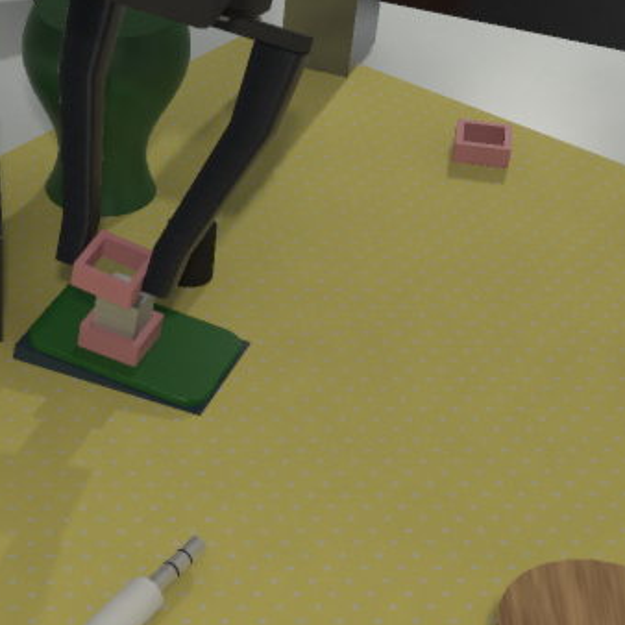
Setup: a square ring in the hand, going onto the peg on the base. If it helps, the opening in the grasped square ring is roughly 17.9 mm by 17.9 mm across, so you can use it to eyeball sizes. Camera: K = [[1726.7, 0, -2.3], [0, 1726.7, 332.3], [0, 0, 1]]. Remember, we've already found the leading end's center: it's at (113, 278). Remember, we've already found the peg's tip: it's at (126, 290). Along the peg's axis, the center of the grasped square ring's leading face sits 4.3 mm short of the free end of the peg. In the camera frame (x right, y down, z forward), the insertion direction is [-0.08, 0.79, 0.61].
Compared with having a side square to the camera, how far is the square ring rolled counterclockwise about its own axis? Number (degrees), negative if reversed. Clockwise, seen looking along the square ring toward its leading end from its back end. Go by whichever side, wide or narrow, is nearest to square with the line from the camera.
-17.8
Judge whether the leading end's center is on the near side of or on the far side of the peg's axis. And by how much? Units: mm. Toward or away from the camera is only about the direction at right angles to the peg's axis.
0.0 mm
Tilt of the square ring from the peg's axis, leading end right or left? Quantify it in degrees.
2.6° left
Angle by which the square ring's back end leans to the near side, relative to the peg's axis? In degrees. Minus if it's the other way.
6.2
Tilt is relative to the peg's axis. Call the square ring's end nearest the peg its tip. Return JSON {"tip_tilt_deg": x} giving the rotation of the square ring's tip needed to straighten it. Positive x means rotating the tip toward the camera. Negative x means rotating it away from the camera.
{"tip_tilt_deg": 6.2}
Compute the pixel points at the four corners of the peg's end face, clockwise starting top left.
(115, 271), (156, 286), (138, 309), (96, 293)
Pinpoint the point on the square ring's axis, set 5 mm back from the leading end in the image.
(115, 268)
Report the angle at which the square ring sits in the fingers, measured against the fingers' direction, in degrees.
28.3
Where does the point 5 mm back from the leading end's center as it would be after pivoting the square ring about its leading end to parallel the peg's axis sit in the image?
(114, 267)
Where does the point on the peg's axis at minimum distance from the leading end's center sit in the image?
(128, 280)
